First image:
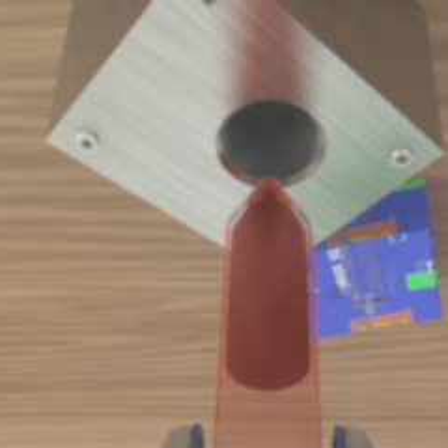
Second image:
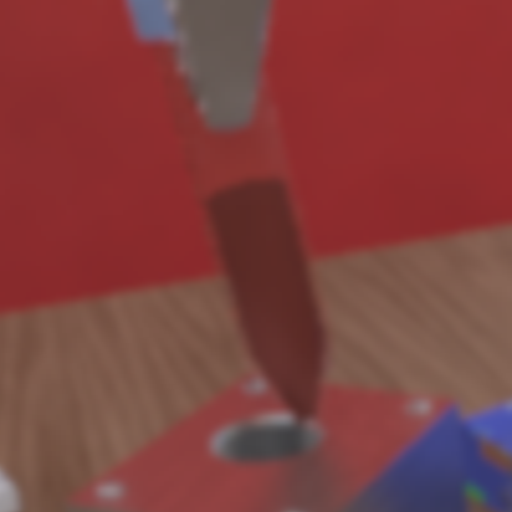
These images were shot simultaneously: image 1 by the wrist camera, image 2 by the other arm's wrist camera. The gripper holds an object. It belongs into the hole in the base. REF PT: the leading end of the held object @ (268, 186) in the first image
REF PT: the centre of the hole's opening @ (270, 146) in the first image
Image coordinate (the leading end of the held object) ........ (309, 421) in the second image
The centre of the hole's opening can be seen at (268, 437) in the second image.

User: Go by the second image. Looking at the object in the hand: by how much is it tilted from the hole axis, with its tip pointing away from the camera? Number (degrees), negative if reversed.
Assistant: 1
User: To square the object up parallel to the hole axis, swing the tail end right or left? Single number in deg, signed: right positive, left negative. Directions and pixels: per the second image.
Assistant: 7
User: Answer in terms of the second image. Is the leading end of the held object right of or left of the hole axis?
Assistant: right
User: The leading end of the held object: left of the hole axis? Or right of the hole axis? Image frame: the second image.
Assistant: right
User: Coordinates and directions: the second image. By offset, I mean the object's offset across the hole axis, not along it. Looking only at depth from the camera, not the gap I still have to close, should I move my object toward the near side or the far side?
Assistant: Toward the near side.
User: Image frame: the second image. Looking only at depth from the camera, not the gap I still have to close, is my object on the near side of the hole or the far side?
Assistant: It's on the far side.
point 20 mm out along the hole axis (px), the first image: (270, 232)
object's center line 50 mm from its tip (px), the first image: (267, 397)
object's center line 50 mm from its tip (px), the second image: (235, 155)
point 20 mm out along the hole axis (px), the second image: (253, 333)
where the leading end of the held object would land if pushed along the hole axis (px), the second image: (310, 430)
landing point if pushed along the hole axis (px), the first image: (268, 179)
